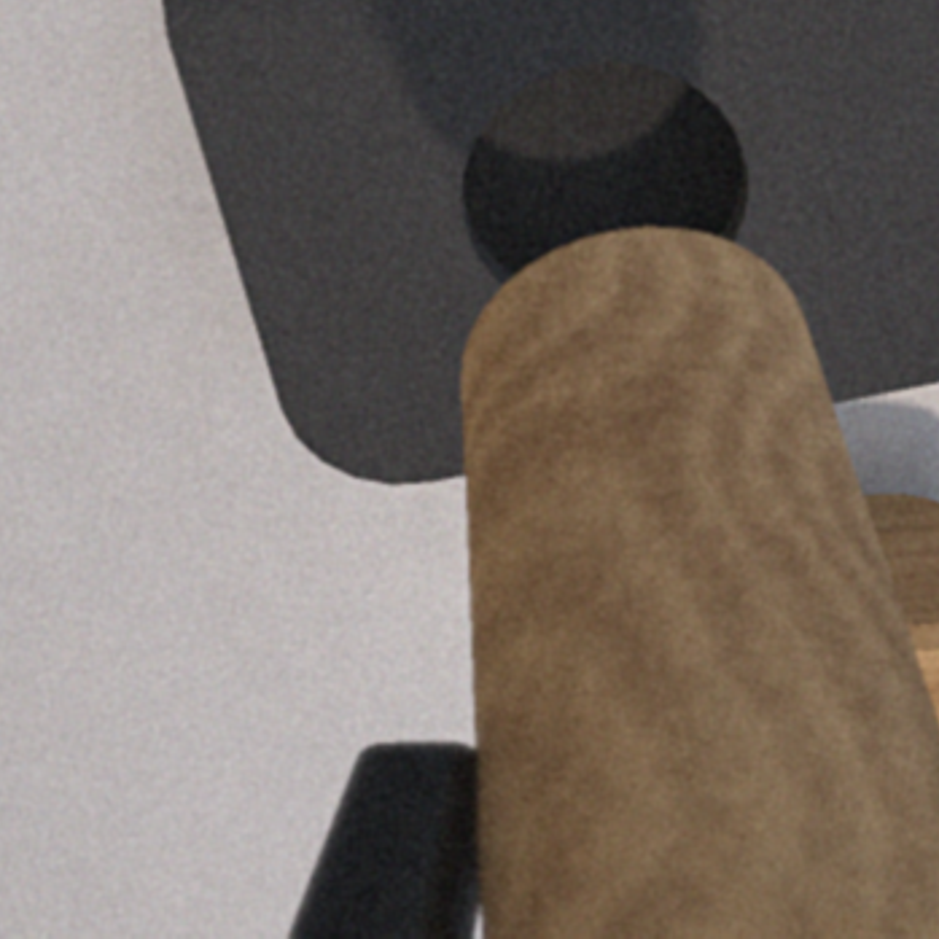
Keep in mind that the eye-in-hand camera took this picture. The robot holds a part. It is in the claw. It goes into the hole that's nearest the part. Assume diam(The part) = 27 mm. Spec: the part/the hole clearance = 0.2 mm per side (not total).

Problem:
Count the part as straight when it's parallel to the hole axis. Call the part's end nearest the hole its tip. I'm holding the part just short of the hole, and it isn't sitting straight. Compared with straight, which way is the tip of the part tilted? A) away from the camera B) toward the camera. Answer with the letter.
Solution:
B
